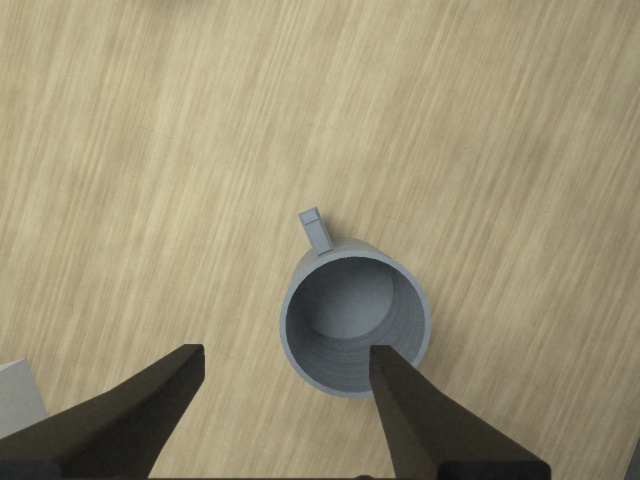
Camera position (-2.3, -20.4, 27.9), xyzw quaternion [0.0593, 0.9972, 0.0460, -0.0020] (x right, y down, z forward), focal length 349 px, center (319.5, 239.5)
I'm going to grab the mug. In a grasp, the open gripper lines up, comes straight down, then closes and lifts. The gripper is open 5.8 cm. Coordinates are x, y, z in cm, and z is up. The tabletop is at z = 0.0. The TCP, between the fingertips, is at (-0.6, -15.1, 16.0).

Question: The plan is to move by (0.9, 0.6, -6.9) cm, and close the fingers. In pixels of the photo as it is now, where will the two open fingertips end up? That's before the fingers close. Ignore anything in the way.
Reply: (229, 318) and (334, 318)

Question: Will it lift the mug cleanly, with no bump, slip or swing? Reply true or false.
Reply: false
